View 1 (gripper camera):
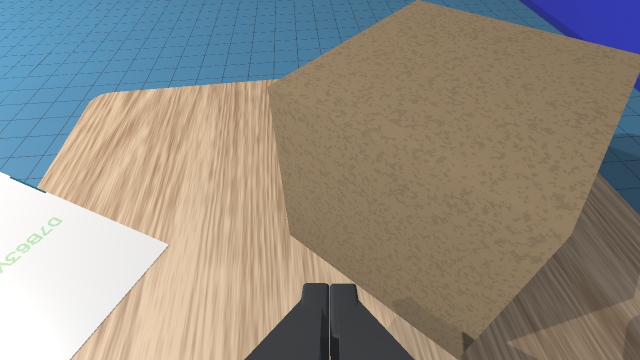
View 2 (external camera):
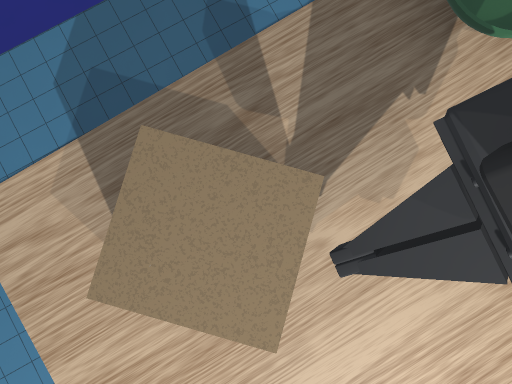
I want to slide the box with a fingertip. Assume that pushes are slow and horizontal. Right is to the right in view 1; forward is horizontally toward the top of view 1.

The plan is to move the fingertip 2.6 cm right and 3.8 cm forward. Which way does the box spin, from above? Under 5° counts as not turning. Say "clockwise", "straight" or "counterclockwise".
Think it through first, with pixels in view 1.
The push goes from (329, 309) to (398, 209).
In view 1, it goes mostly up.
The center of mass is at (435, 161). Projected to the push's height, it's at (433, 167).
The push's line passes through the center of mass.
Pushing up, through the center of mass, slides it with almost no turn.
Answer: straight
